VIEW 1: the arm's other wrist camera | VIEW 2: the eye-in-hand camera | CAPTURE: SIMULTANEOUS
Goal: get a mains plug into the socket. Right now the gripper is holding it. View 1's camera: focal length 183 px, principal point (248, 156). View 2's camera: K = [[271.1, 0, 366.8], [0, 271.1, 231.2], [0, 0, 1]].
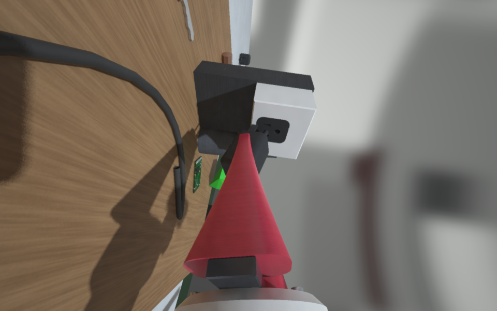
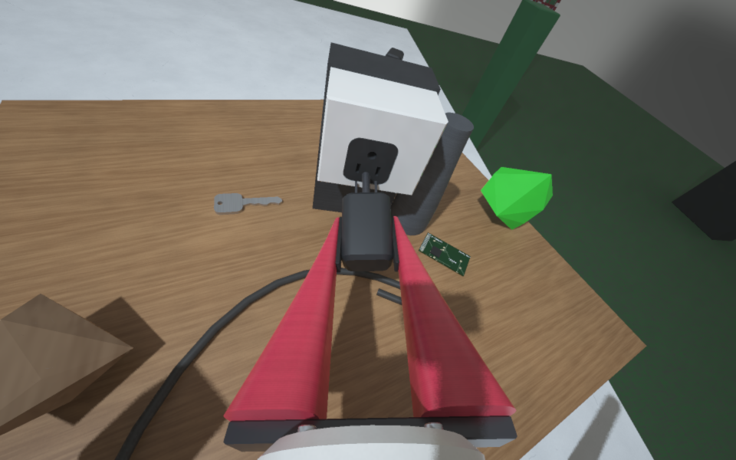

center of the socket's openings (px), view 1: (271, 130)
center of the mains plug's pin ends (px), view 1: (260, 130)
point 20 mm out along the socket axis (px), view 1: (270, 144)
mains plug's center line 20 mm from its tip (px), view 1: (253, 143)
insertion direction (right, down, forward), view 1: [0.11, -0.71, 0.69]
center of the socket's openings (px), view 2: (369, 163)
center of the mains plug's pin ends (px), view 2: (365, 179)
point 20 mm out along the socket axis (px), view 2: (370, 185)
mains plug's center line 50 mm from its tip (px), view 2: (367, 253)
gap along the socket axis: 2.4 mm
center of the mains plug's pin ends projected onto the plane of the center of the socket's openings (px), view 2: (365, 176)
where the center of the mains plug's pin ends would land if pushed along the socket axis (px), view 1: (260, 129)
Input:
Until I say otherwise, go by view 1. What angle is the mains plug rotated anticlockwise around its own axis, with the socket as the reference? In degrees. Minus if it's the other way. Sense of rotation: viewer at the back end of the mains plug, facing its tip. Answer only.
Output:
14
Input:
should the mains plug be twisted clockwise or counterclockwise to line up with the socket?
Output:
clockwise
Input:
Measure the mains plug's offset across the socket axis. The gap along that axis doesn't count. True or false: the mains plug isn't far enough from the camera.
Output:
True
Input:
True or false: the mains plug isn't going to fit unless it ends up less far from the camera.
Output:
False
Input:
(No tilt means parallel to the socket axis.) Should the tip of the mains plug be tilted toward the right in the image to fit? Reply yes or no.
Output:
no
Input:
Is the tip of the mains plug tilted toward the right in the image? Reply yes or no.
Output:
yes
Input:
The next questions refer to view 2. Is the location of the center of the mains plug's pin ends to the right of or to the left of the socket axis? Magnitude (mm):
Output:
left, 2.9 mm
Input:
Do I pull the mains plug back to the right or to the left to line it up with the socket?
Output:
right
